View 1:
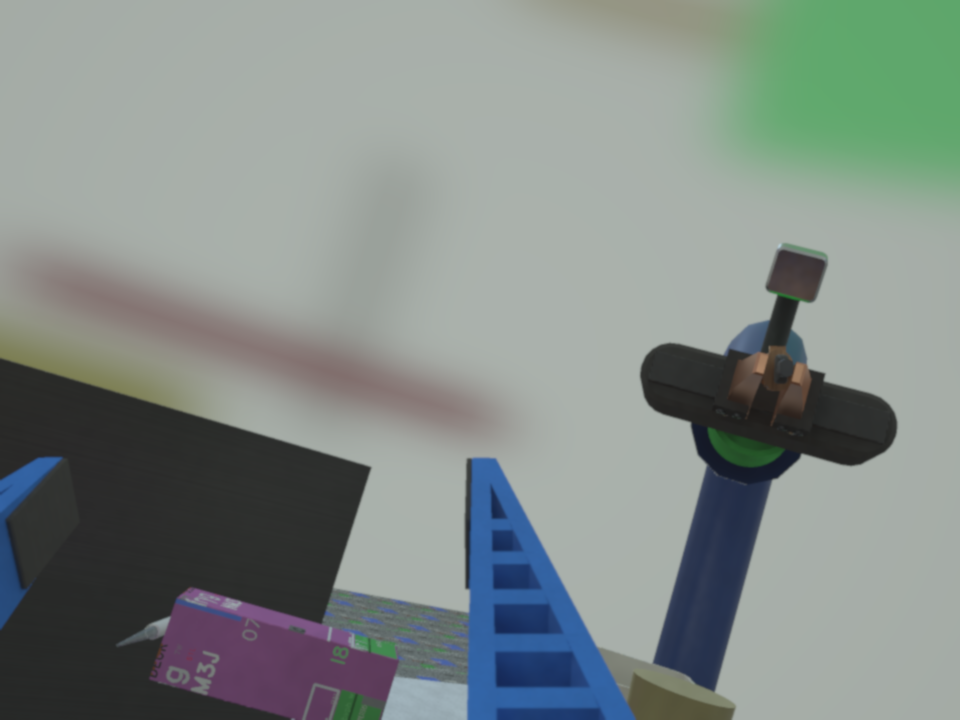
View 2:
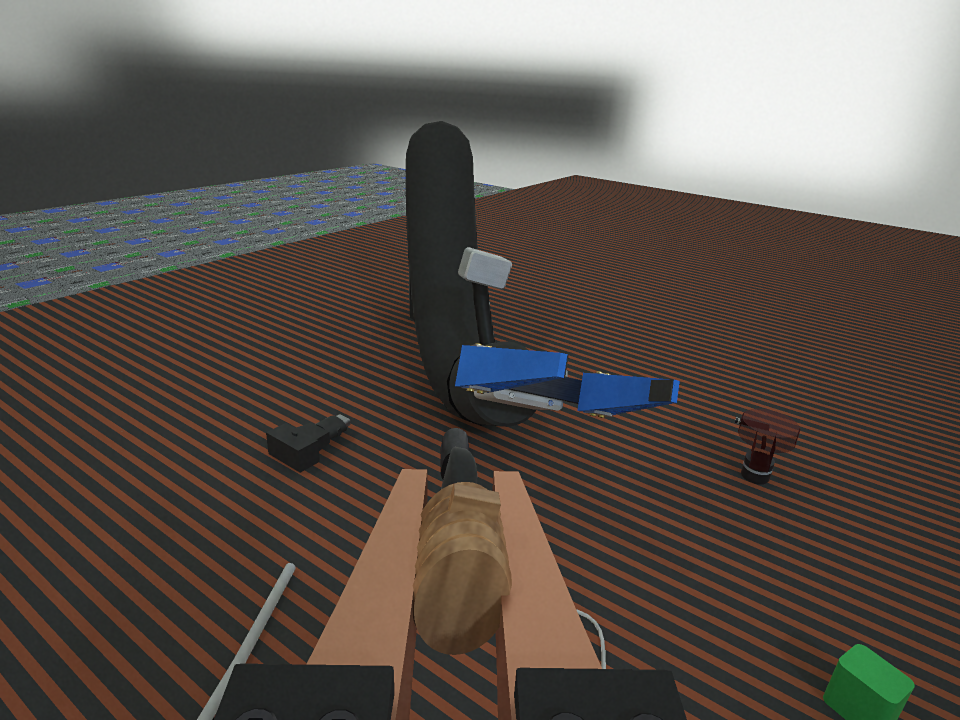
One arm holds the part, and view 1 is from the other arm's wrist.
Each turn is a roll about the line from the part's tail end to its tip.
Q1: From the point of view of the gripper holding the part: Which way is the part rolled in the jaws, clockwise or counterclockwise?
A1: clockwise
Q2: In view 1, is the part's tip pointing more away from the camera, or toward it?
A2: toward
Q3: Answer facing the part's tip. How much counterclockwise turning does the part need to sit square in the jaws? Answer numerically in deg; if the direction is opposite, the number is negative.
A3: -12
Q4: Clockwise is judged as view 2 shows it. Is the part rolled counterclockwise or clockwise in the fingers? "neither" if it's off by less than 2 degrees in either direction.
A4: clockwise
